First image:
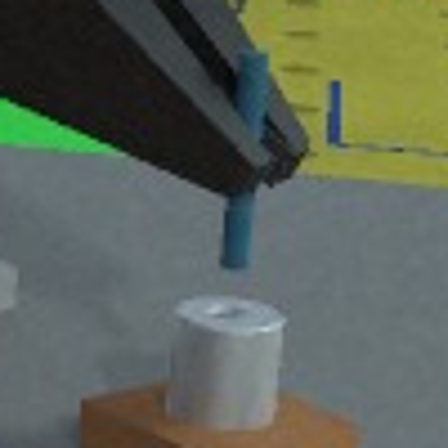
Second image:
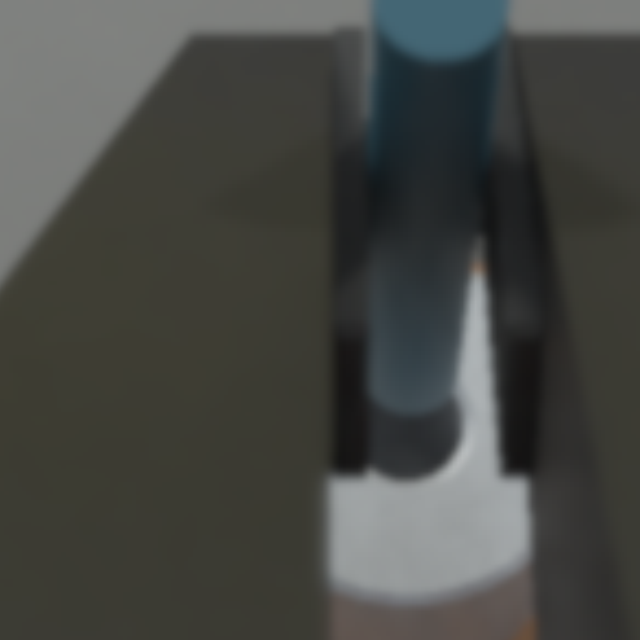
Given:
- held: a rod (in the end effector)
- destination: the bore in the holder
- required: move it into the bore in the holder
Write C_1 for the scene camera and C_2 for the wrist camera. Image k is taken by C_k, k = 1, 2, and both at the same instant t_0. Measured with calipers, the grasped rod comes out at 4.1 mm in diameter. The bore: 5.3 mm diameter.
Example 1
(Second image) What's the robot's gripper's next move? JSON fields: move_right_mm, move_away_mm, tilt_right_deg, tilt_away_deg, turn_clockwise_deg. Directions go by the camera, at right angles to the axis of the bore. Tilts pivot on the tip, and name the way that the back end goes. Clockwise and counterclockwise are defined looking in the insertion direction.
{"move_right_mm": 0.0, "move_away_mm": 0.0, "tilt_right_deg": 0, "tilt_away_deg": 0, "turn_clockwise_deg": 0}
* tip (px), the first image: x=233, y=266
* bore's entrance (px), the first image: x=229, y=313
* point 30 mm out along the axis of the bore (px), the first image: x=249, y=113
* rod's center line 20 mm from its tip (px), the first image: x=247, y=133
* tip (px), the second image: x=411, y=367
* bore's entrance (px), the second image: x=406, y=422
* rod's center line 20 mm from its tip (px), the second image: x=427, y=163
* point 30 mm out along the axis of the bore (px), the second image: x=430, y=126
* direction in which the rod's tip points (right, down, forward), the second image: [0.00, 0.47, 0.88]
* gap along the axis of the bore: 7.2 mm
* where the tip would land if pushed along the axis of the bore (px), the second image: x=406, y=423
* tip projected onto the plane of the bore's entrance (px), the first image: x=229, y=313
